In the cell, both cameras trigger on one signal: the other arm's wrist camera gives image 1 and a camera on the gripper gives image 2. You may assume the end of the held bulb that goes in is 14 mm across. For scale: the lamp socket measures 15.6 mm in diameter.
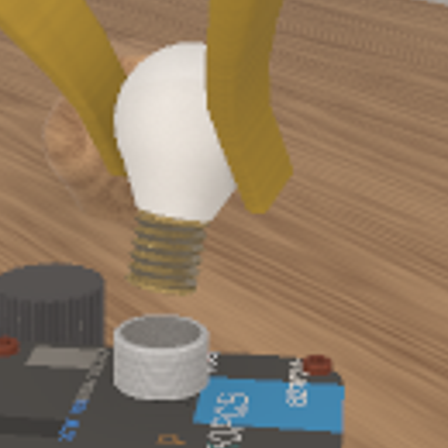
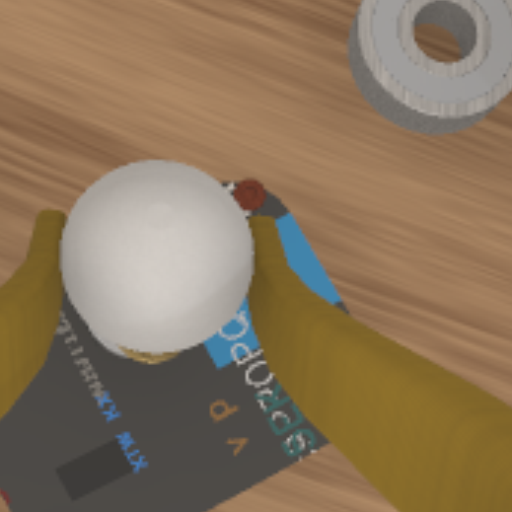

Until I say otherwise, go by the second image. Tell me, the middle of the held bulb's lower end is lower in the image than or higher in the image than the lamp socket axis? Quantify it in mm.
4.8 mm lower
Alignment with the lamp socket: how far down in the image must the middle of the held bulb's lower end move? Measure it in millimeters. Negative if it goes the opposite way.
-4.8
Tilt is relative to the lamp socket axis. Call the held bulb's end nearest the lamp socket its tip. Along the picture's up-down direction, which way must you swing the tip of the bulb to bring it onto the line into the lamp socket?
Upward
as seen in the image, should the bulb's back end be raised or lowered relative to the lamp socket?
it should be lowered.
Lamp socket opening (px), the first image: [161, 331]
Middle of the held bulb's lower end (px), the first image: [160, 286]
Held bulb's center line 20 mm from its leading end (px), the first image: [180, 180]
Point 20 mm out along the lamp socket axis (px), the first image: [161, 233]
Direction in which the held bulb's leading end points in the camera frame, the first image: [-0.18, 0.95, 0.25]
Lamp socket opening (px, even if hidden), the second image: [134, 305]
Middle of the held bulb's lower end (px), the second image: [151, 326]
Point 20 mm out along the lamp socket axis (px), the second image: [129, 292]
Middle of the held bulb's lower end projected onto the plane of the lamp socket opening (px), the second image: [152, 331]
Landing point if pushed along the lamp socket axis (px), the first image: [160, 344]
